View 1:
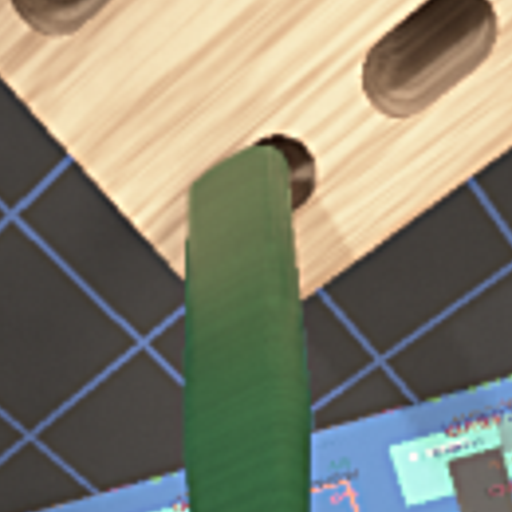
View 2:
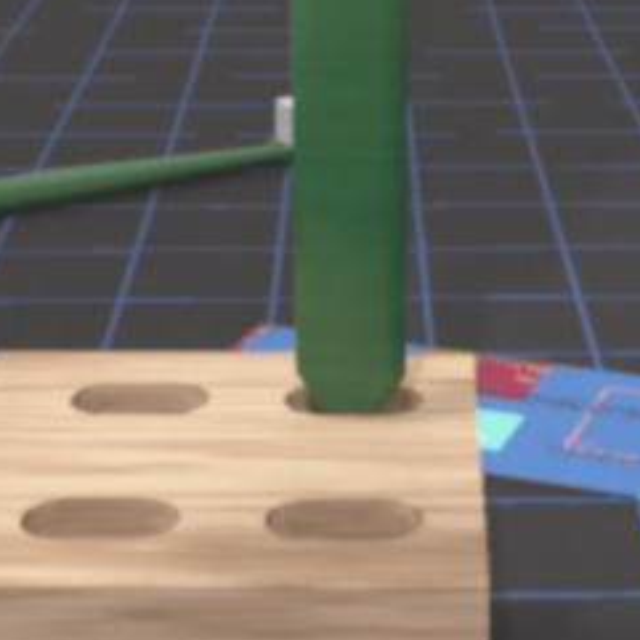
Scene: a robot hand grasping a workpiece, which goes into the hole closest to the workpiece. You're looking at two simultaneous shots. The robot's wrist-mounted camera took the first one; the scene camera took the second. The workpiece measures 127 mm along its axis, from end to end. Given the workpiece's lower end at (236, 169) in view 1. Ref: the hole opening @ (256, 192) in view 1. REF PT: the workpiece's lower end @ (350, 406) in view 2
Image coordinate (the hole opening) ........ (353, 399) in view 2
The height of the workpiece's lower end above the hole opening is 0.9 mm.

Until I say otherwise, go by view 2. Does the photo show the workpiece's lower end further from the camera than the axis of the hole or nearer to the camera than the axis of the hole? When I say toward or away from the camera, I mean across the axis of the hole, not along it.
Nearer
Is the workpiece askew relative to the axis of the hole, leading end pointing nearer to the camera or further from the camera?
Nearer
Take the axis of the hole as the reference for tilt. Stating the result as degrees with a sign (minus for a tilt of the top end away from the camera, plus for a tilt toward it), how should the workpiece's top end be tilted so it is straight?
+3°
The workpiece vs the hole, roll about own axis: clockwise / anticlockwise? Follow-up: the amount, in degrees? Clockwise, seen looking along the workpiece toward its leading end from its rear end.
10° clockwise
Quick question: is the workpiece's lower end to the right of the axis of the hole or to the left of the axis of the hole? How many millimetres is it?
0.3 mm left
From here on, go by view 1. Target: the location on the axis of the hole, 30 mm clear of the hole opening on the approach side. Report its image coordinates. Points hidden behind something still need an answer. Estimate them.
(255, 320)
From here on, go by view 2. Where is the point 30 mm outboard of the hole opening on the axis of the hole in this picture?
(350, 146)
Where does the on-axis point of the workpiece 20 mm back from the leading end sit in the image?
(350, 234)
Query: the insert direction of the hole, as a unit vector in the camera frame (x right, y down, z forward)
[0.00, 0.92, 0.40]
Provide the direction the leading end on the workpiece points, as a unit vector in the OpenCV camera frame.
[-0.01, 0.94, 0.34]
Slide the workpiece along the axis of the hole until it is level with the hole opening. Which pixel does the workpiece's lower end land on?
(350, 412)
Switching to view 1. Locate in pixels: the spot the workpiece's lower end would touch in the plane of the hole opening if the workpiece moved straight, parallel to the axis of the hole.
(236, 166)
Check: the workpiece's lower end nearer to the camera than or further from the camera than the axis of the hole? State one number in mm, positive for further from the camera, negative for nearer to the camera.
-3.1
